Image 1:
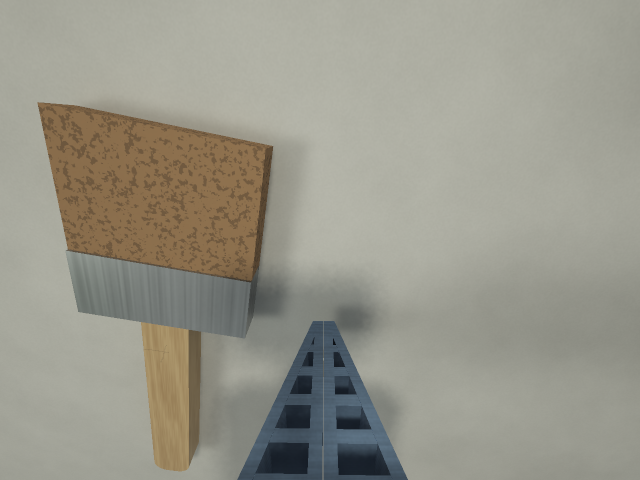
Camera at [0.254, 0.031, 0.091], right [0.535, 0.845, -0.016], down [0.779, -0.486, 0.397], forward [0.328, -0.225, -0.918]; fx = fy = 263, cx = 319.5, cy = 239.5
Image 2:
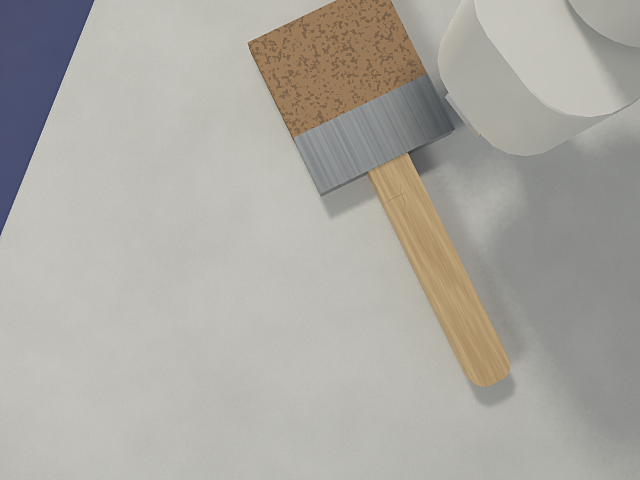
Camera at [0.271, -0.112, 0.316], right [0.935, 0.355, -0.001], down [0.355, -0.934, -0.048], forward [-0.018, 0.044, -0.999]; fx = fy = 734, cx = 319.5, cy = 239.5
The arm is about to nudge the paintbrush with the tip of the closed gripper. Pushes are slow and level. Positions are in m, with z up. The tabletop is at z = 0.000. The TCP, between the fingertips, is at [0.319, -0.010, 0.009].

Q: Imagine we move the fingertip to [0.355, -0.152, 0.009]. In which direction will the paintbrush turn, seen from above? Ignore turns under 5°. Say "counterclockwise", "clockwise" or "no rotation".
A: clockwise

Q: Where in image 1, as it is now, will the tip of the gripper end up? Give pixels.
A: [144, 476]

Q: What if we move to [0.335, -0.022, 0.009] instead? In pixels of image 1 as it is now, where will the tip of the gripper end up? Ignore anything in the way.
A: [319, 368]

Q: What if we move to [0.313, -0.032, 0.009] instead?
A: [270, 346]

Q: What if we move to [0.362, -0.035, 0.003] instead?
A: [326, 403]

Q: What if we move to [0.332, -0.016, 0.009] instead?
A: [327, 359]
